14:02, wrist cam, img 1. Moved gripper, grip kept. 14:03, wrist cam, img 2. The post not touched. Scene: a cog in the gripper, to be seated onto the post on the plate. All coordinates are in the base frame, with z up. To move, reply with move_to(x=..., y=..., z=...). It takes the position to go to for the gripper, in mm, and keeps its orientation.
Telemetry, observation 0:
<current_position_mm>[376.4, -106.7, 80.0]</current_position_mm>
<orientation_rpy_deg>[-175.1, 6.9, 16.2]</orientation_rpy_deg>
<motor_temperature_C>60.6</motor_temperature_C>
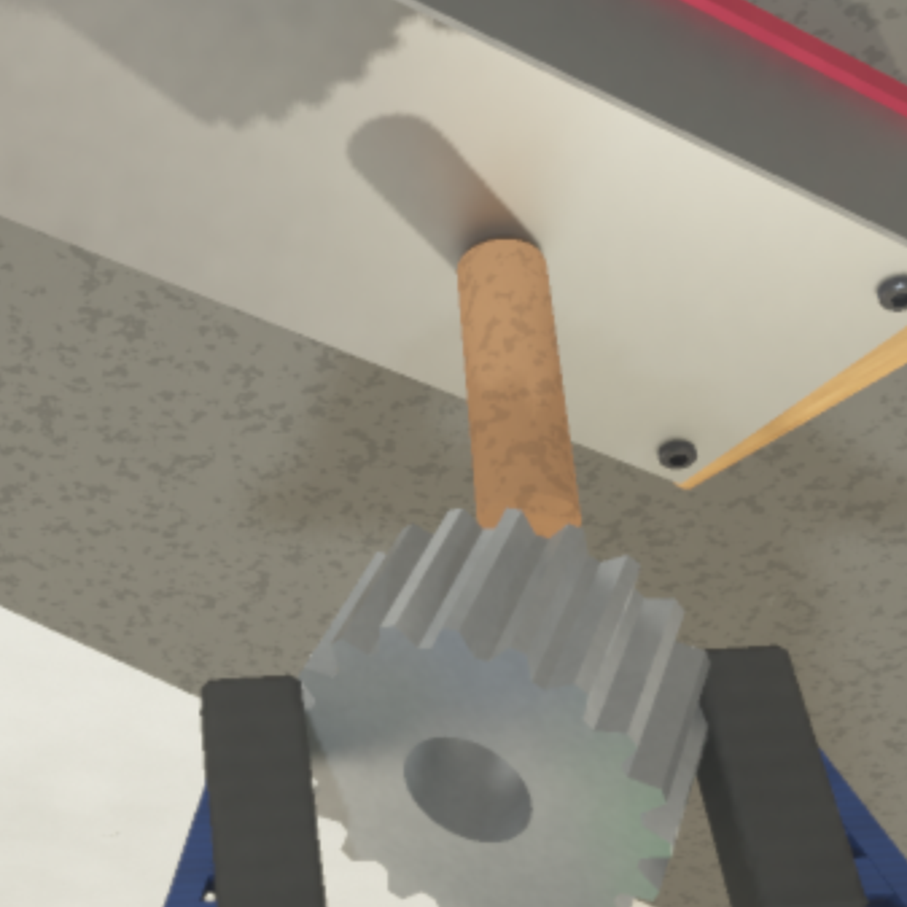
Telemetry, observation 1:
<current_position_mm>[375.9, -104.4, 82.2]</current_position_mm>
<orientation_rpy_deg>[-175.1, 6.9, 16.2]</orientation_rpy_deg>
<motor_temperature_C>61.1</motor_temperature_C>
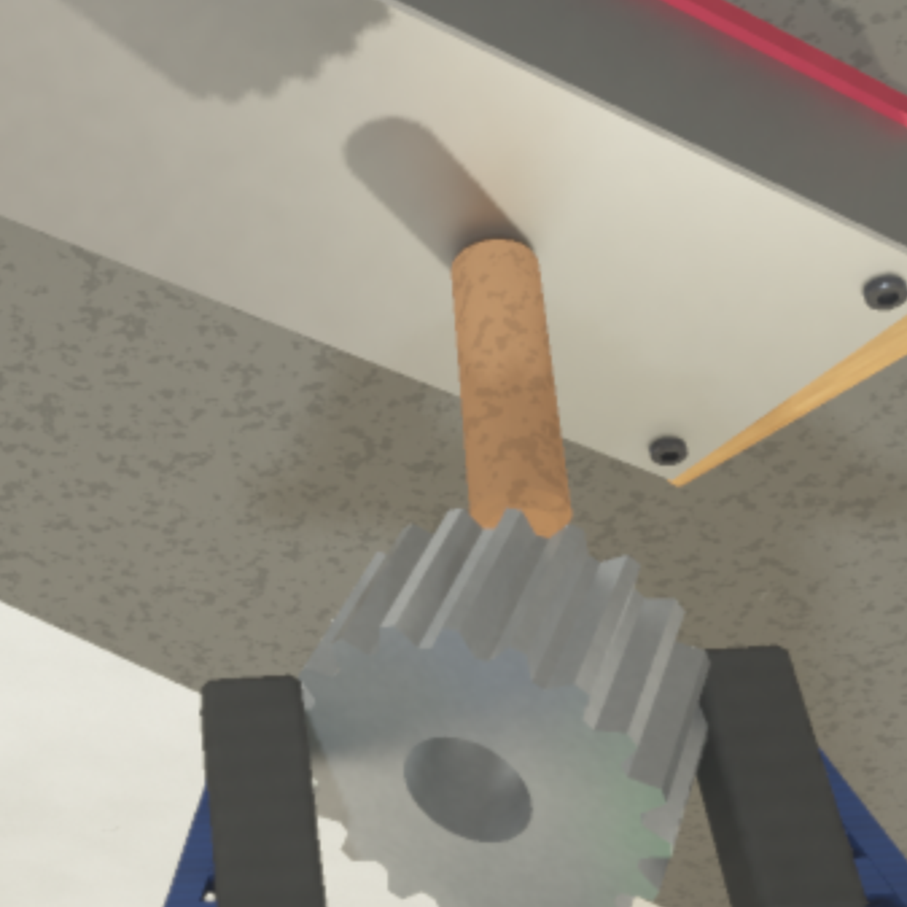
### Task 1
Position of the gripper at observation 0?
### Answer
[376.4, -106.7, 80.0]
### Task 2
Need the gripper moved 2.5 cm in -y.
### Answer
move_to(x=375.9, y=-129.4, z=82.2)
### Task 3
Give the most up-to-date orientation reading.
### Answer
[-175.1, 6.9, 16.2]
